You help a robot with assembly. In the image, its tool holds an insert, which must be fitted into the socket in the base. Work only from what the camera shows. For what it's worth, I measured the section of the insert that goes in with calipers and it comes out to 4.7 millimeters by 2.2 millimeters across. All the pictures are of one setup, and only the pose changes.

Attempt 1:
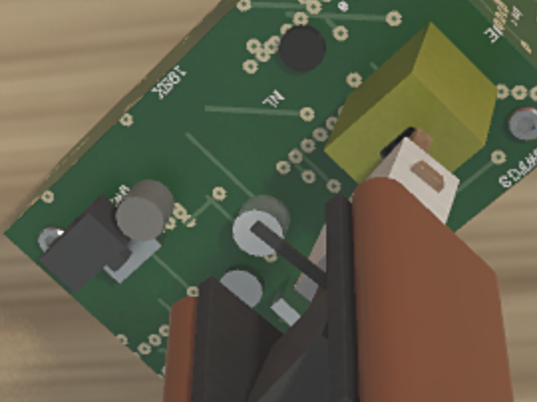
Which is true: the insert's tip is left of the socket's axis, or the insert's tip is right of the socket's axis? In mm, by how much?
1.0 mm right

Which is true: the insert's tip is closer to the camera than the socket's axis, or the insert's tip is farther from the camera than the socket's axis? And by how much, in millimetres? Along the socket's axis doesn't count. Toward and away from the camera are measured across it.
1.9 mm closer

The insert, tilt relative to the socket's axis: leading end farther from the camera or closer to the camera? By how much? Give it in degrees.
0.9 degrees farther
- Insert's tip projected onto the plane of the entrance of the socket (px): (416, 136)
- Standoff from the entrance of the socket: 2.4 mm

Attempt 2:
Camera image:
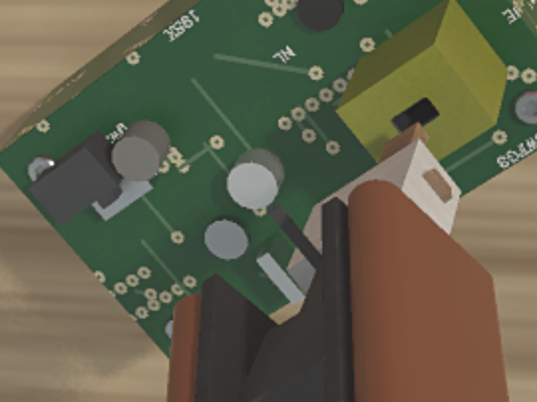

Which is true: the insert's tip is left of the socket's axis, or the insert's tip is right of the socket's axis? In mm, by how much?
0.0 mm

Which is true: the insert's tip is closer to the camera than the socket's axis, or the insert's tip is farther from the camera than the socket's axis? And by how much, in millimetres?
0.0 mm

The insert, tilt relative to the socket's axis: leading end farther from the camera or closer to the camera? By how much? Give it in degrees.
0.0 degrees
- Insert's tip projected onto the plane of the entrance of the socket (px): (414, 117)
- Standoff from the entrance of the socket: 5.8 mm

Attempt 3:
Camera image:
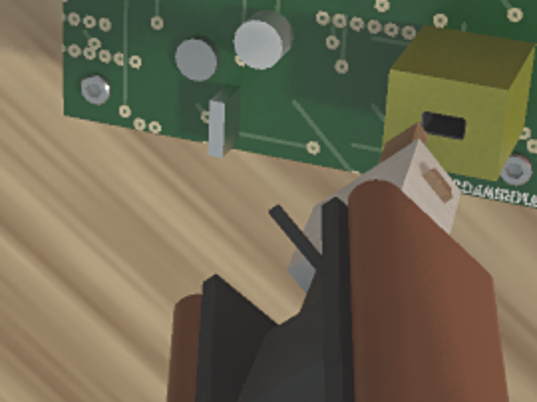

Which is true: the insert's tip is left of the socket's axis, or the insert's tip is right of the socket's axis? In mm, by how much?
1.2 mm left

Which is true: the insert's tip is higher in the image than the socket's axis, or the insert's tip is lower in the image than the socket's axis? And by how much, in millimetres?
3.3 mm higher

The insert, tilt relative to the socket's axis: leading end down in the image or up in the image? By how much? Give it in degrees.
0.9 degrees up
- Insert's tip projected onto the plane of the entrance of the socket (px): (434, 98)
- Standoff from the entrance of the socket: 12.4 mm

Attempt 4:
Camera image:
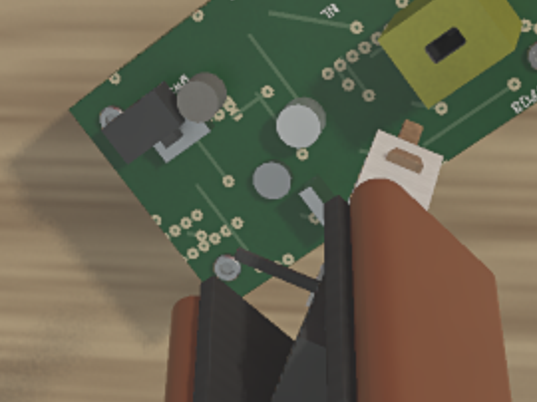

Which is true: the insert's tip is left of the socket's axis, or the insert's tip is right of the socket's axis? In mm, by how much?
0.6 mm right

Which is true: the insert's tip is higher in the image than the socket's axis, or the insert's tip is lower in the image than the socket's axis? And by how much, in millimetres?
1.0 mm lower

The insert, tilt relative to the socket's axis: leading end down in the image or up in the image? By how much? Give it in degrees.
7.6 degrees up
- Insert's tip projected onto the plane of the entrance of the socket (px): (449, 52)

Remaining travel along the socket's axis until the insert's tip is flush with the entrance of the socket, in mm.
Unclear when looking along the axis: roughly 23 to 46 mm. A side view would help.

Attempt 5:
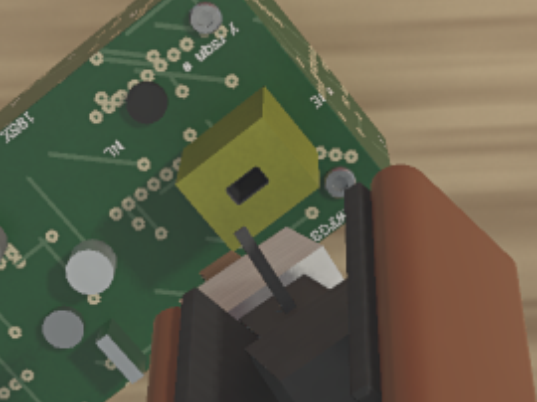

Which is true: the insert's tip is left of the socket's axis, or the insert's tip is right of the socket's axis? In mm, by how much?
2.4 mm left

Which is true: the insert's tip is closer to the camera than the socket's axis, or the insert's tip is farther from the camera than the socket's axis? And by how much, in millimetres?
3.3 mm farther

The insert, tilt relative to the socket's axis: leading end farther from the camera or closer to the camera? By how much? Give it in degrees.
12.6 degrees farther
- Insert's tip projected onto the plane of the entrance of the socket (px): (226, 207)
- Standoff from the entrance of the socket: 22.4 mm

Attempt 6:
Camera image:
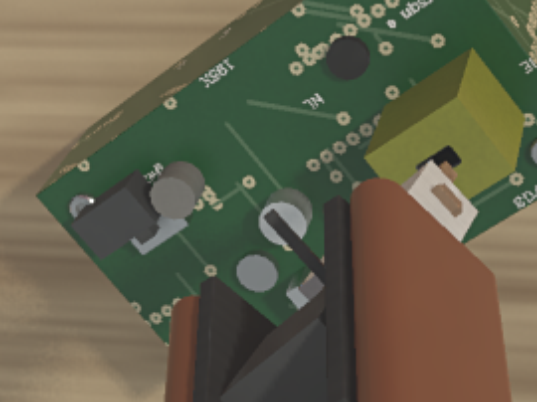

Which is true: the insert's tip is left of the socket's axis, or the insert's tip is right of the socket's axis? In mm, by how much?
0.4 mm right

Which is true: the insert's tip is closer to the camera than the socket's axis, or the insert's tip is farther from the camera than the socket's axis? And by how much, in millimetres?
6.1 mm closer

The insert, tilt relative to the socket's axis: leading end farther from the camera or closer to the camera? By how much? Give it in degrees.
5.2 degrees farther
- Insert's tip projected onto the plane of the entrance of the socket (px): (454, 121)
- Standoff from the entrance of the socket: 16.1 mm
